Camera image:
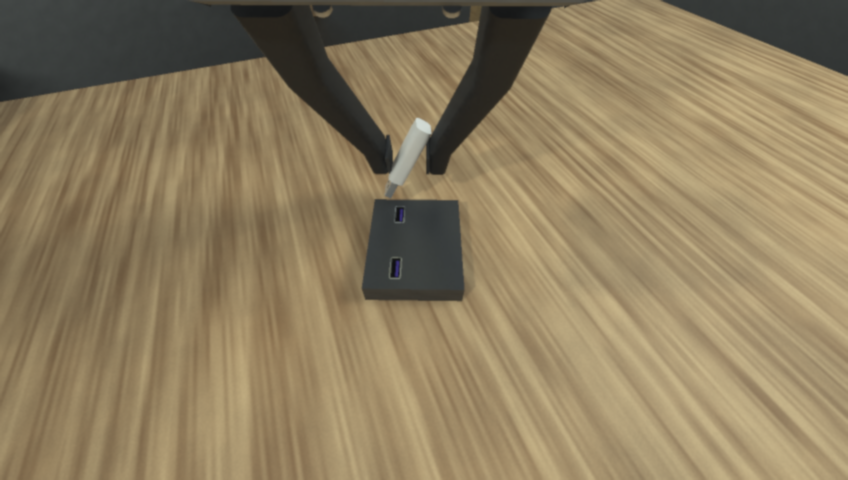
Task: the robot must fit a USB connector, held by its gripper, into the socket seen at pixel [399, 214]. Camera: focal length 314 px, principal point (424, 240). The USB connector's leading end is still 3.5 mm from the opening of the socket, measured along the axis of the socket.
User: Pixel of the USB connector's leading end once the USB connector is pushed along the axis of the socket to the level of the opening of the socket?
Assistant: (388, 195)
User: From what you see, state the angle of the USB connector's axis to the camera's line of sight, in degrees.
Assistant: 58°
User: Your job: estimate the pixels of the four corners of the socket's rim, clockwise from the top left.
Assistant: (396, 206), (404, 206), (403, 222), (394, 222)
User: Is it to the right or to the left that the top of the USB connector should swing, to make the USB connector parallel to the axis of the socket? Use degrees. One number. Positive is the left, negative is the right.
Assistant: 29
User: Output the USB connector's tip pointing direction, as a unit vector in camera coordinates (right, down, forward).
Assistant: [-0.47, 0.66, 0.58]
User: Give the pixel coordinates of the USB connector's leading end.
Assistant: (388, 192)
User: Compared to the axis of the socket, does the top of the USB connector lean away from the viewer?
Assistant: Yes
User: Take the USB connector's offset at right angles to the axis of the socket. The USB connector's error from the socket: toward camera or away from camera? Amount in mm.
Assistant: Away from camera, 16.8 mm.
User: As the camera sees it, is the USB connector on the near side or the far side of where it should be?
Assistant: the far side
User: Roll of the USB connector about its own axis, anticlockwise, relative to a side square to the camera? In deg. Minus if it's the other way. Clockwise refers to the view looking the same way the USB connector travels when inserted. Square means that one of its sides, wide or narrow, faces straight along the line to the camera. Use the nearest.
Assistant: 13
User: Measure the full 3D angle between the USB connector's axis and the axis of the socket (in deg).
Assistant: 30°
